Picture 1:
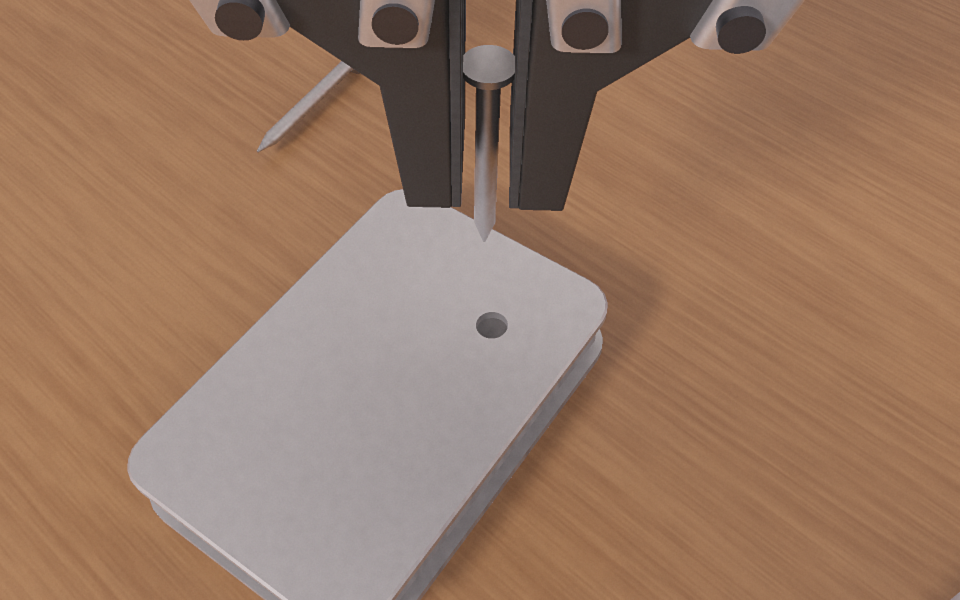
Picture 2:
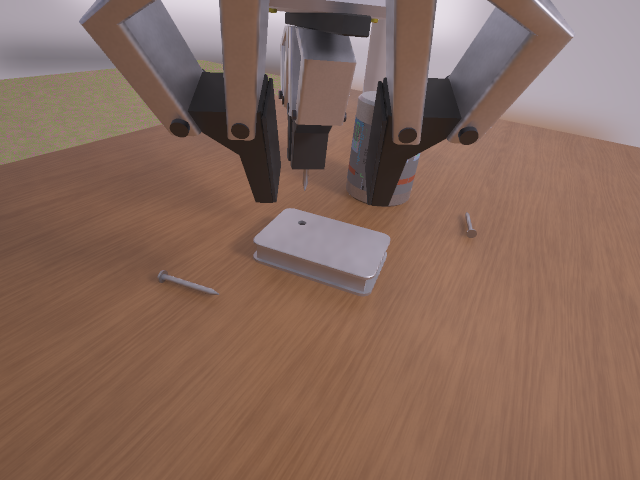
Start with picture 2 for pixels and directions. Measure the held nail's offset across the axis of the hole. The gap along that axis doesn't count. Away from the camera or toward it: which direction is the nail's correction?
Away from the camera.
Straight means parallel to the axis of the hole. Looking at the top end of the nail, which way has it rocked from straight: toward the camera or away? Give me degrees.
Away from the camera, 2.4°
